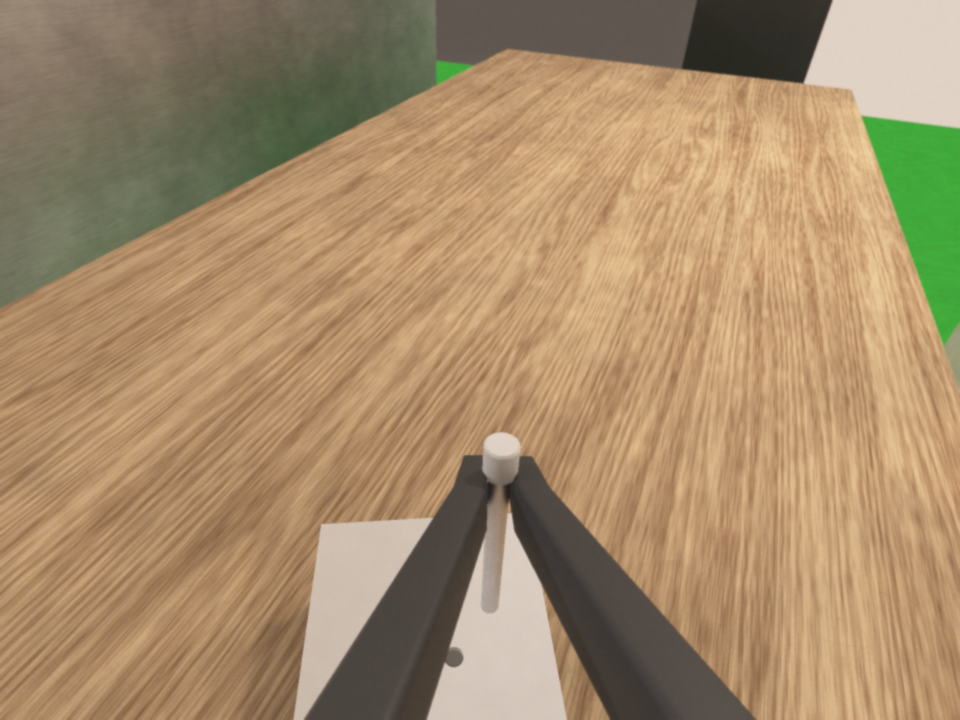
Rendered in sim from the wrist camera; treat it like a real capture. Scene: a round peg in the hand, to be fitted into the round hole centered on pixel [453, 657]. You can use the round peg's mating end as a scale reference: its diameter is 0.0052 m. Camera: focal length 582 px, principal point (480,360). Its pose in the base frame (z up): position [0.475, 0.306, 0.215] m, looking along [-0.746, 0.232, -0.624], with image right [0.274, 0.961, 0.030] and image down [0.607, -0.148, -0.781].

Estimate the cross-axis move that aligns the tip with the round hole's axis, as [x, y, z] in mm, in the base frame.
[-1.3, -10.1, 0.0]
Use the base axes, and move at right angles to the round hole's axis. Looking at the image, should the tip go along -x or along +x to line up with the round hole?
-x
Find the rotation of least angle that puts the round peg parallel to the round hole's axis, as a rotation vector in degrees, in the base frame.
[0, 0, 0]
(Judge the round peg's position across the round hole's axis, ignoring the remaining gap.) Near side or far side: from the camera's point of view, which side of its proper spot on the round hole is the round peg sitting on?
Far side
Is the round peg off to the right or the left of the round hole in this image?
The right
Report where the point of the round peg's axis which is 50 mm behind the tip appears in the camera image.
(498,493)
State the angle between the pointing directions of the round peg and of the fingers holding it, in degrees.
65°
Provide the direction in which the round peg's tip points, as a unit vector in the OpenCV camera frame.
[-0.03, 0.78, 0.62]
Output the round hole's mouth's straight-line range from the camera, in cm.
20.4 cm
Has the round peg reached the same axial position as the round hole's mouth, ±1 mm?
No
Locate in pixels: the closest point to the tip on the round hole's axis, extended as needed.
(453,610)
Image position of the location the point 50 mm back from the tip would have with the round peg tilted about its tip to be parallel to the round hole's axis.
(498,493)
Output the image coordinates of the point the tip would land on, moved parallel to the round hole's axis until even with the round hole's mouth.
(485,652)
